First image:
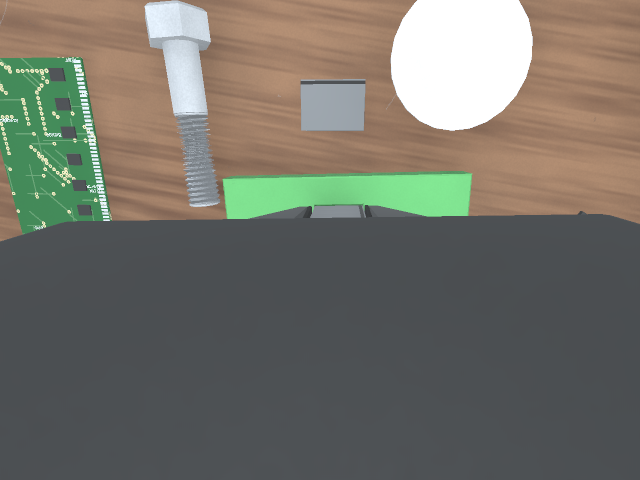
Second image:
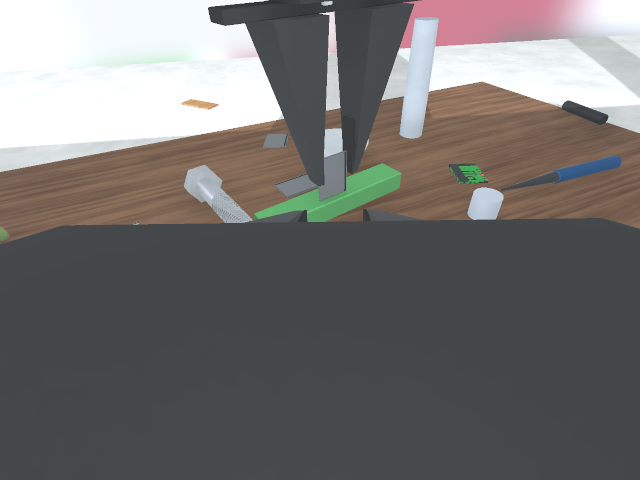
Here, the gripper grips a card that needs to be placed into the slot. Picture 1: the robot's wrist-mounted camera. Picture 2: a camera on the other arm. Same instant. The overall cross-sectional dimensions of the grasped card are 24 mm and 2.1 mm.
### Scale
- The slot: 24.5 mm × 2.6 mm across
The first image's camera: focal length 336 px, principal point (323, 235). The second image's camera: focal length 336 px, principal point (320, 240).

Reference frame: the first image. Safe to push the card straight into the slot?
Yes. It's lined up and straight, so push it straight in.
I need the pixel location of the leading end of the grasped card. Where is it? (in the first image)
(338, 207)
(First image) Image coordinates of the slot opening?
(338, 207)
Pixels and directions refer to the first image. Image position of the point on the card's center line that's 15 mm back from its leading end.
(338, 214)
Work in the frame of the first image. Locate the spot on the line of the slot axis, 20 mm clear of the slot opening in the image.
(338, 216)
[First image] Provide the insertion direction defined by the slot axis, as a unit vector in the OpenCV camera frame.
[0.06, -0.28, 0.96]
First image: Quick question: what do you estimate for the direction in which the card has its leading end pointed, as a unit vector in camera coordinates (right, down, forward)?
[0.06, -0.28, 0.96]
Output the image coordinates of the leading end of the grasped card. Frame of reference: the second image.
(332, 194)
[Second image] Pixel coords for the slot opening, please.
(332, 195)
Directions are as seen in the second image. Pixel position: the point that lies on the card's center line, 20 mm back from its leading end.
(332, 171)
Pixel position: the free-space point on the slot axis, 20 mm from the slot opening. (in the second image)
(332, 171)
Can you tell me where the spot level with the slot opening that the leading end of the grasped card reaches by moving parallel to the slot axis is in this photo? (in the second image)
(332, 195)
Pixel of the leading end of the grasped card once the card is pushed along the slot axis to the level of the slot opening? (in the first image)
(338, 207)
